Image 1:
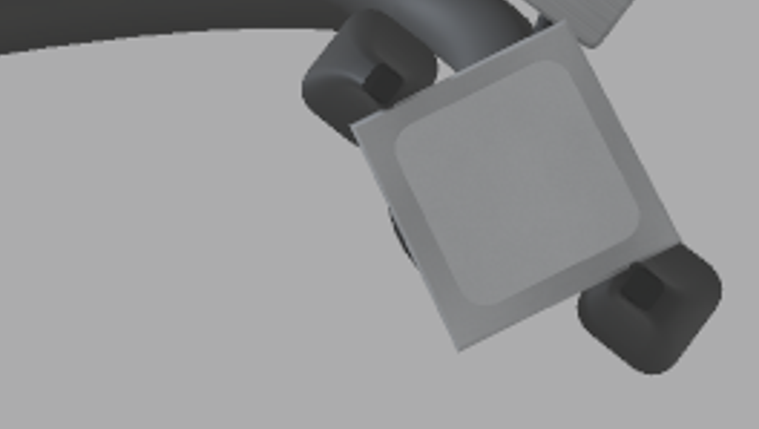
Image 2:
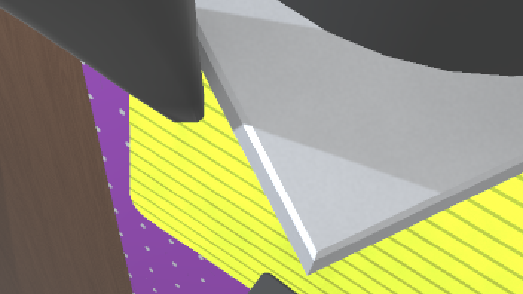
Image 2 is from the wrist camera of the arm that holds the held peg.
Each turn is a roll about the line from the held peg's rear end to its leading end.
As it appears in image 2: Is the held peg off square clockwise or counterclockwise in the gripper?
counterclockwise
